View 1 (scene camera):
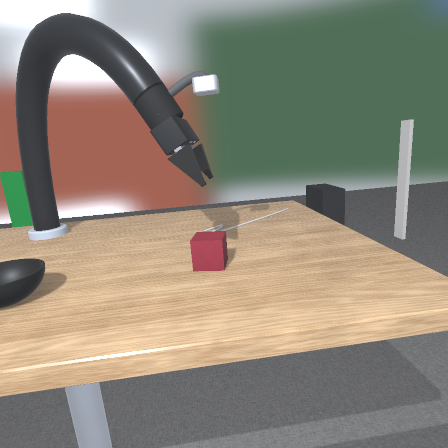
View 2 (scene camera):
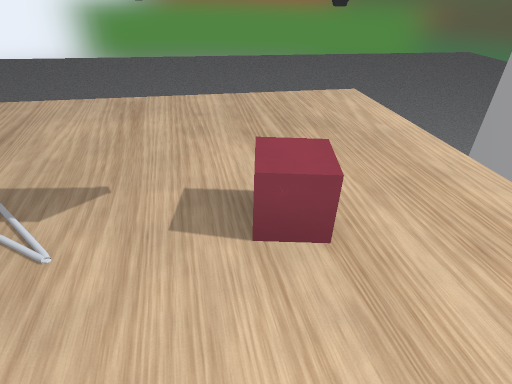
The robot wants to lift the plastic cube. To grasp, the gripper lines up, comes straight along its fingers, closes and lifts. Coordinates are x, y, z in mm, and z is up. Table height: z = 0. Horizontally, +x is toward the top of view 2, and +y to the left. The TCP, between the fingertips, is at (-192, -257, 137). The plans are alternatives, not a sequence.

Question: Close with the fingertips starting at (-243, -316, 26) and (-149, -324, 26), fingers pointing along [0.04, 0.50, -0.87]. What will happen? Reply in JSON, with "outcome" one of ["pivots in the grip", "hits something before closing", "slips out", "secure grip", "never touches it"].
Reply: {"outcome": "slips out"}

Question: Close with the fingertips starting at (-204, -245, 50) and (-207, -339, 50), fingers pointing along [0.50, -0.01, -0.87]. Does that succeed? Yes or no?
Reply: Yes

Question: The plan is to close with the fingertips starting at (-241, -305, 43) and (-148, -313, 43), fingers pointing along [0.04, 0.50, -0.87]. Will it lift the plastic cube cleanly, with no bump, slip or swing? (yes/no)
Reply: yes
